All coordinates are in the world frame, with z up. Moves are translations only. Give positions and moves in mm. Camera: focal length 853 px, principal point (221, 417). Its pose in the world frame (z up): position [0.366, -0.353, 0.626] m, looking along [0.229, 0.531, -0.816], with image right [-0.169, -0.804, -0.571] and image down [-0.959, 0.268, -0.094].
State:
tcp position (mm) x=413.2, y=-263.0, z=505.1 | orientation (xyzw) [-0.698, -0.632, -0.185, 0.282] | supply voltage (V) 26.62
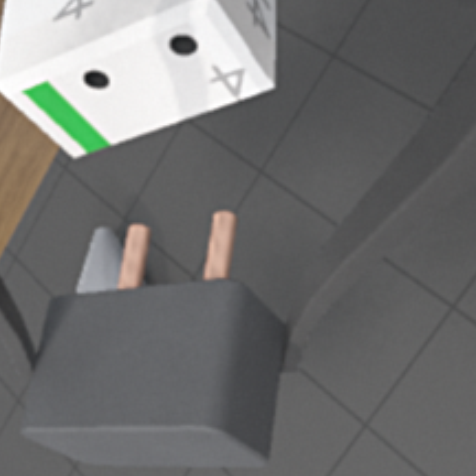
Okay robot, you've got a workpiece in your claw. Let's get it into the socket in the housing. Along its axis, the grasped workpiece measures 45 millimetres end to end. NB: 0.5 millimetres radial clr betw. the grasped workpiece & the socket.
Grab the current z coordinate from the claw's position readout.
505.1
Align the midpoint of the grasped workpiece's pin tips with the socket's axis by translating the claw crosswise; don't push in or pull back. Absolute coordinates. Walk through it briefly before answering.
Now at x=413.2, y=-263.0, z=505.1
Move by x=3.4, y=-2.1, z=16.6
x: 413.2 + 3.4 = 416.6
y: -263.0 - 2.1 = -265.1
z: 505.1 + 16.6 = 521.7
So: x=416.6, y=-265.1, z=521.7
